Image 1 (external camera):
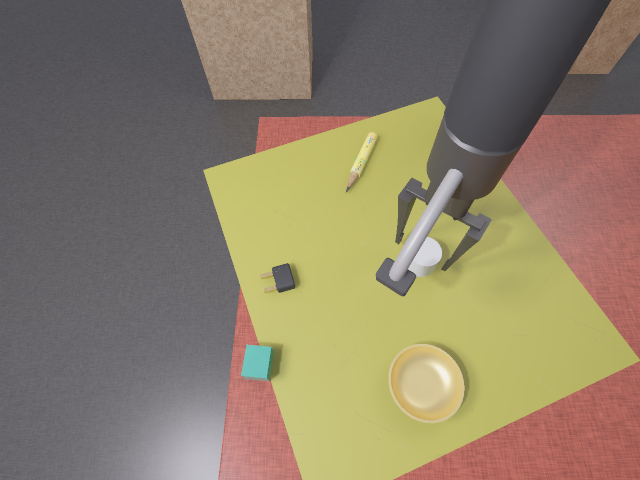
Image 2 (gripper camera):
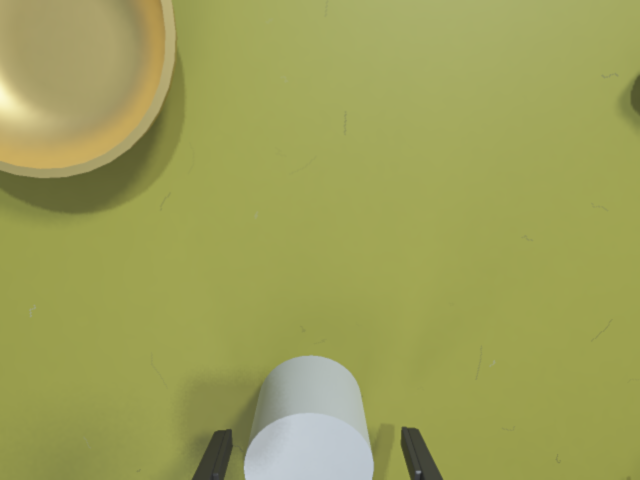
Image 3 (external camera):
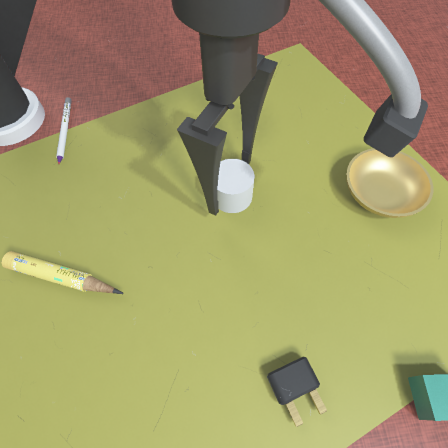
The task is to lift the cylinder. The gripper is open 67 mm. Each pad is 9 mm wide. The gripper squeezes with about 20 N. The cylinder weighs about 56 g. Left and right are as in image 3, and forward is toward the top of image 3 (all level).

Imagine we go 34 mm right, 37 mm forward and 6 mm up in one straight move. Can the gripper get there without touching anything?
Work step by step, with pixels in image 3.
Path of the gripper's tip: (230, 187) to (260, 156)
Height above the table: 21 mm to 27 mm
After 15 mm, a finger hits the cylinder at (221, 191).
Answer: No
